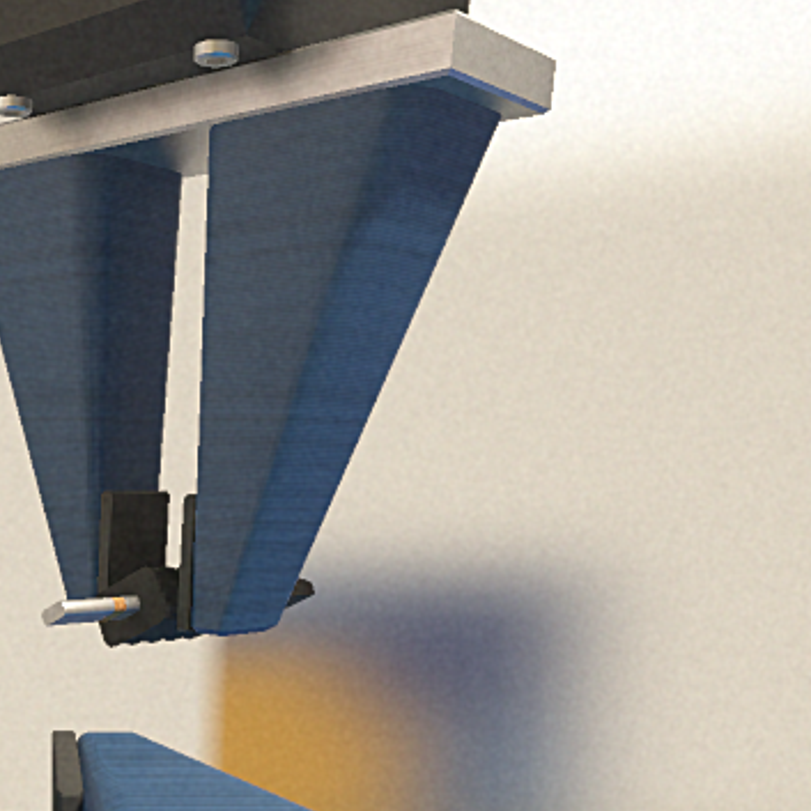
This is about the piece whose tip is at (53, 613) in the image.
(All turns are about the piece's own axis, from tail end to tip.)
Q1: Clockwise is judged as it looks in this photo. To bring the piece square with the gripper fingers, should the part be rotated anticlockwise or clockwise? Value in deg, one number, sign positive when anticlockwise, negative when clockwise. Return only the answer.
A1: -27
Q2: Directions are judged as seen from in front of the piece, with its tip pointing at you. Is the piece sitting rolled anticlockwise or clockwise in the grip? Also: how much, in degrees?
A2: 27° anticlockwise
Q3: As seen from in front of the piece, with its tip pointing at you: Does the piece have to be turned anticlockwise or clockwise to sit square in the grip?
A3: Clockwise
